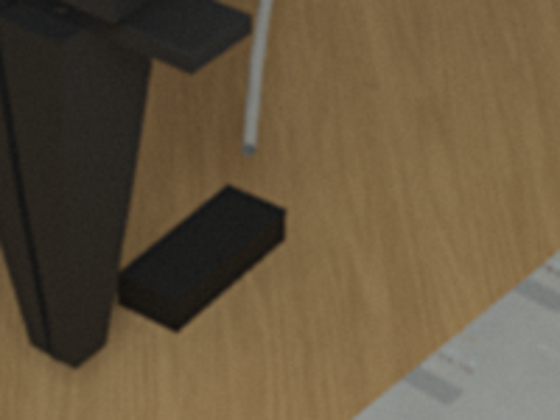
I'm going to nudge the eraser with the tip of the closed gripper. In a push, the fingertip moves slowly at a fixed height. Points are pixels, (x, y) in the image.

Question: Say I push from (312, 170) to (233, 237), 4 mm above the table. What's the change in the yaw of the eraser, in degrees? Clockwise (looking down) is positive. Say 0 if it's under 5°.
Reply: 0
